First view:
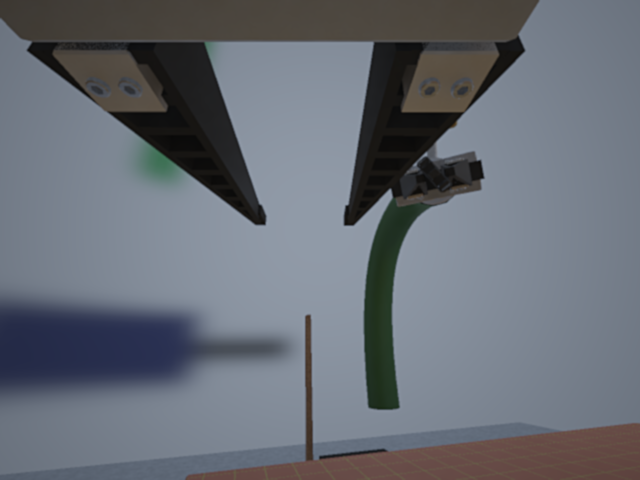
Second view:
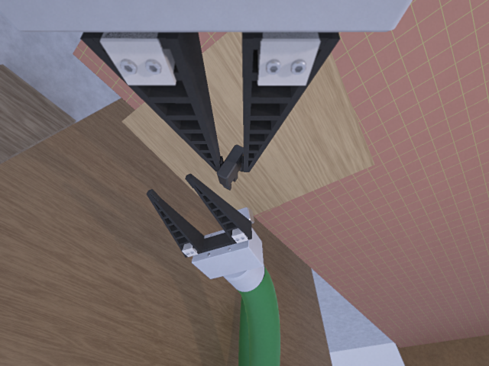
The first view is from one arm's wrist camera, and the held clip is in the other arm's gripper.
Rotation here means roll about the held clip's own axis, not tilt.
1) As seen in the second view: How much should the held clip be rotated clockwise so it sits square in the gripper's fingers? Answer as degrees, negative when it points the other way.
-28.7

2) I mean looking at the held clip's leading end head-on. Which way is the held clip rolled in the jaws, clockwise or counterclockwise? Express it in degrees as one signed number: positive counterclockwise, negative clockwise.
28.7

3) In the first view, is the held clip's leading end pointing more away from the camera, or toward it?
toward

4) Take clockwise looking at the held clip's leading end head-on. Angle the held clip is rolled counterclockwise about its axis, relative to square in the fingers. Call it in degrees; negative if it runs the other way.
28.7

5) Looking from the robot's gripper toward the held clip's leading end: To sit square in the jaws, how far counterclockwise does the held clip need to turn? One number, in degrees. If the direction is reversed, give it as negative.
28.7
